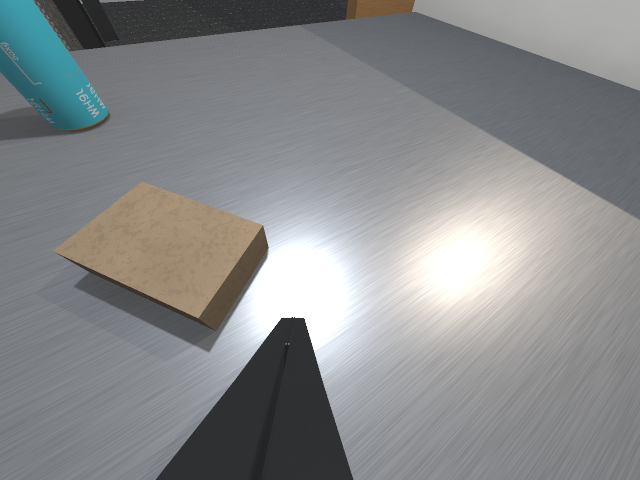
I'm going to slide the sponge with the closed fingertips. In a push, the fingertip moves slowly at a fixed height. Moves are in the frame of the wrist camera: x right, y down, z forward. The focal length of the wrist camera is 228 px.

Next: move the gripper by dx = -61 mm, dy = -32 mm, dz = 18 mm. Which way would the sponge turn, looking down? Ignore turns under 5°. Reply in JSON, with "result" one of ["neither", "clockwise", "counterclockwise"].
{"result": "neither"}
